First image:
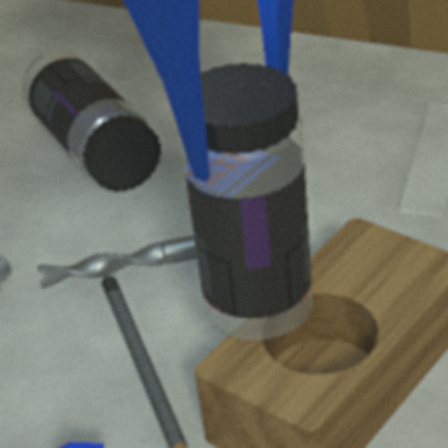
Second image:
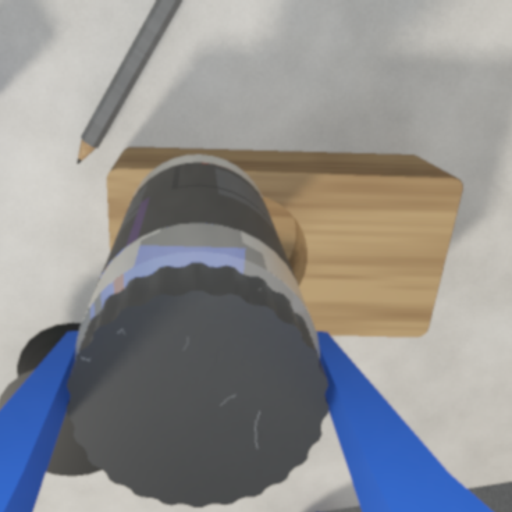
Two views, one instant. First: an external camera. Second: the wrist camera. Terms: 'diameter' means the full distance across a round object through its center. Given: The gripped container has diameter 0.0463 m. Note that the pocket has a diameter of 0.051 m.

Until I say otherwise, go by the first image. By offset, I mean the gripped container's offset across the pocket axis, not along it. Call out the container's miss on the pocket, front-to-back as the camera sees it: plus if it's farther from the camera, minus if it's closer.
-0.9 mm

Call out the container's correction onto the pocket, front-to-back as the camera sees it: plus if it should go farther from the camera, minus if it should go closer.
+0.9 mm

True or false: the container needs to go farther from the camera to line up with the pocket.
True

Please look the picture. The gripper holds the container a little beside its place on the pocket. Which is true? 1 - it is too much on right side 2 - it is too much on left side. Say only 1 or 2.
2
